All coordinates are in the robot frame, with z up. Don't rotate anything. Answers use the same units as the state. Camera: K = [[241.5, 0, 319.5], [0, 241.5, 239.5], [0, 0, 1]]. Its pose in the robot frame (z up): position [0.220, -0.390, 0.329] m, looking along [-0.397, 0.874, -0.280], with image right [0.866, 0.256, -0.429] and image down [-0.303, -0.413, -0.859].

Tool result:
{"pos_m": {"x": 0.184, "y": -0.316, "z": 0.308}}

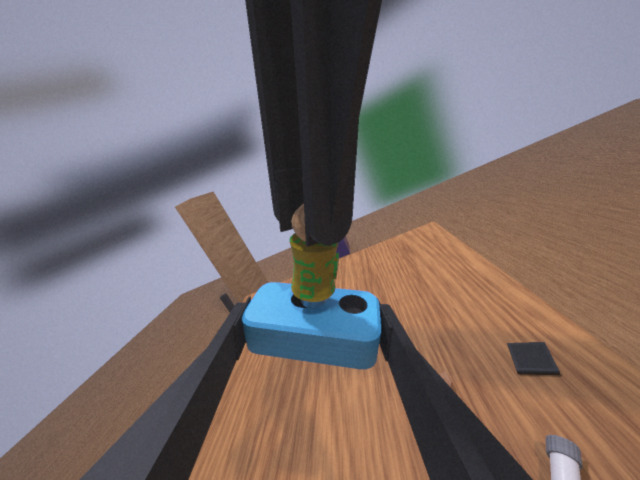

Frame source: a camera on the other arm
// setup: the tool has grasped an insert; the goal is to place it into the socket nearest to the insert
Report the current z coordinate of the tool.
0.308
